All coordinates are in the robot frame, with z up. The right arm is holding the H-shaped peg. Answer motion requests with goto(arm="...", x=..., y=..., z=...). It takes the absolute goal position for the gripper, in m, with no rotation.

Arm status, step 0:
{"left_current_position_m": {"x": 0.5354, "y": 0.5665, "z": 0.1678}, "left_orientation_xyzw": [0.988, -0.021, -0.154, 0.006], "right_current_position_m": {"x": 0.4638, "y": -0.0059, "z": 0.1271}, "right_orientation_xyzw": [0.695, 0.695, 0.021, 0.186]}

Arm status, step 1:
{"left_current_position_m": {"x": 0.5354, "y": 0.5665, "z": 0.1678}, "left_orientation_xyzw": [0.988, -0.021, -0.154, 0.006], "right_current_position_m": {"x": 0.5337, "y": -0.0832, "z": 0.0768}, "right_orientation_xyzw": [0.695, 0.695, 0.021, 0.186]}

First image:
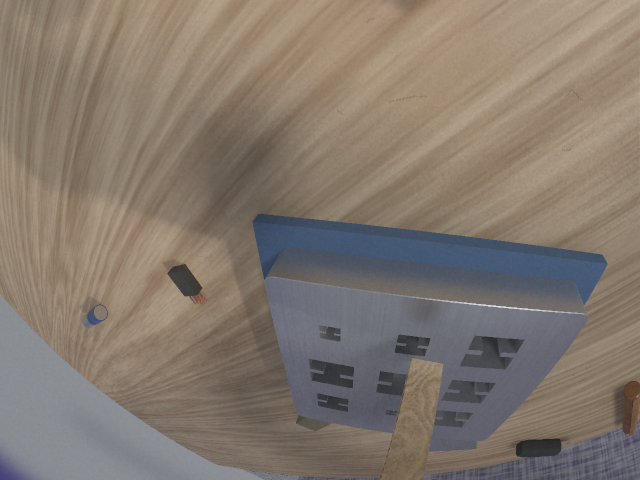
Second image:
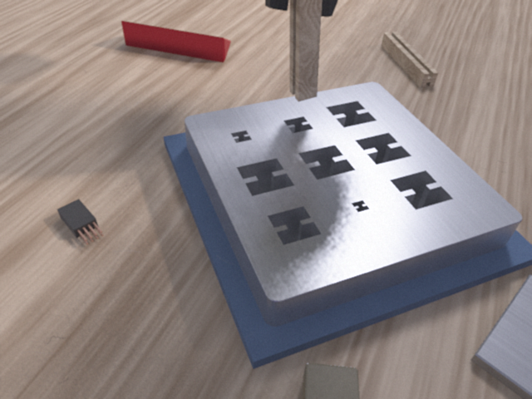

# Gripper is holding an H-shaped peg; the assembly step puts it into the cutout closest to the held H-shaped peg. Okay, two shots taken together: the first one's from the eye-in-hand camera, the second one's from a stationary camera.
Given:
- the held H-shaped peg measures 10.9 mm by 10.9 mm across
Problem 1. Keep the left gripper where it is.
goto(arm="left", x=0.5354, y=0.5665, z=0.1678)
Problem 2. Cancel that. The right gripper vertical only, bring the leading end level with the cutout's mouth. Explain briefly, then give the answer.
Now at {"x": 0.5337, "y": -0.0832, "z": 0.0768}
Move by {"x": 0.0000, "y": 0.0000, "z": -0.0143}
x: 0.5337 + 0.0000 = 0.5337
y: -0.0832 + 0.0000 = -0.0832
z: 0.0768 - 0.0143 = 0.0625
Final answer: goto(arm="right", x=0.5337, y=-0.0832, z=0.0625)
